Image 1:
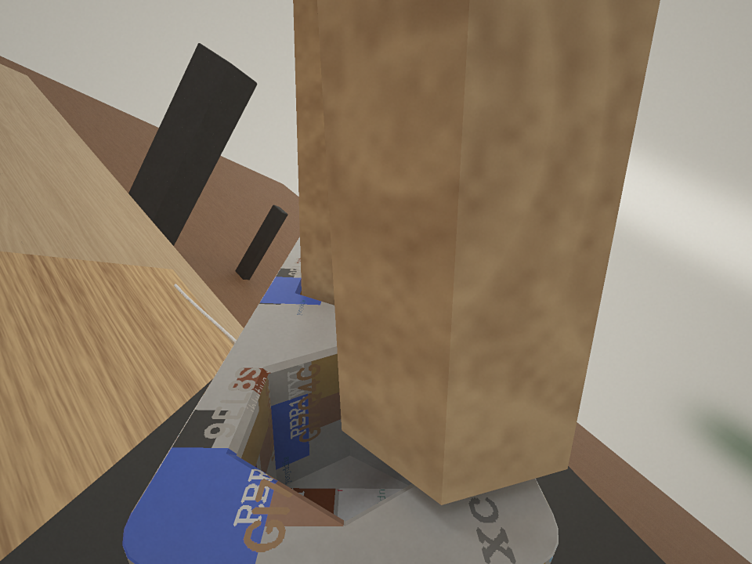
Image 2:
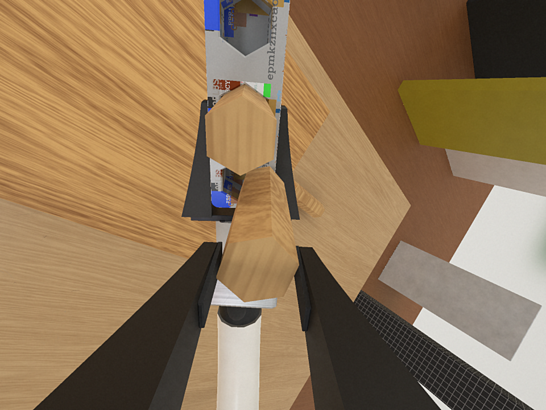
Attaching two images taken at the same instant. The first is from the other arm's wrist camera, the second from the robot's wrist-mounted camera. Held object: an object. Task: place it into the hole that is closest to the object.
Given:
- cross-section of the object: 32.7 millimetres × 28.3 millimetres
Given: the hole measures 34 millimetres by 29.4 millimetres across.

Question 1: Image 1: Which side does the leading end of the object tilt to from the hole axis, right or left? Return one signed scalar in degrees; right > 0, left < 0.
5
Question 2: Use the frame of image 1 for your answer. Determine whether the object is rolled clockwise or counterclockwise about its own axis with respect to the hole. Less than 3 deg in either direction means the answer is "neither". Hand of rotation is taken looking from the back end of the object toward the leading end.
clockwise
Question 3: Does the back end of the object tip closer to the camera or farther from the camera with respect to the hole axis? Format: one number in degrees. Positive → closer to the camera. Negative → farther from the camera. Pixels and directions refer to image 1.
-4
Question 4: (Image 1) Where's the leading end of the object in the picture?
x=449, y=407
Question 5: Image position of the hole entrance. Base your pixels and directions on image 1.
x=351, y=405
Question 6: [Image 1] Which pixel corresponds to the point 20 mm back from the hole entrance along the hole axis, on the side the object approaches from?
x=355, y=287
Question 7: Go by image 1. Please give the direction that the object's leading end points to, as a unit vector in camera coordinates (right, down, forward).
[0.01, 0.95, 0.32]
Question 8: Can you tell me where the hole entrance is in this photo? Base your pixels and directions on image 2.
x=242, y=181
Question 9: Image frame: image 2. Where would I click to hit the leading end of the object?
x=262, y=186
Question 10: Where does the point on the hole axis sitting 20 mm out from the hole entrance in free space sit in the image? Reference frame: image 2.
x=241, y=193
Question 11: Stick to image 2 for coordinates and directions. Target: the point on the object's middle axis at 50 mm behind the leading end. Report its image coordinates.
x=260, y=215
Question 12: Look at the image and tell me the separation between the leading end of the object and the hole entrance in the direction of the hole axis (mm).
1.9 mm
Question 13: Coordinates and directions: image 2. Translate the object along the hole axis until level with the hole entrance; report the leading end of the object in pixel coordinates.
x=262, y=185
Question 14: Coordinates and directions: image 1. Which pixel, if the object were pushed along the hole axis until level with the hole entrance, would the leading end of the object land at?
x=448, y=417
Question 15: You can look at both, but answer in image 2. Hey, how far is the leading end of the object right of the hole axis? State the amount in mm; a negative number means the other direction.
14.6
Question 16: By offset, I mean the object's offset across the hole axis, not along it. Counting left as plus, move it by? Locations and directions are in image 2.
14.6 mm
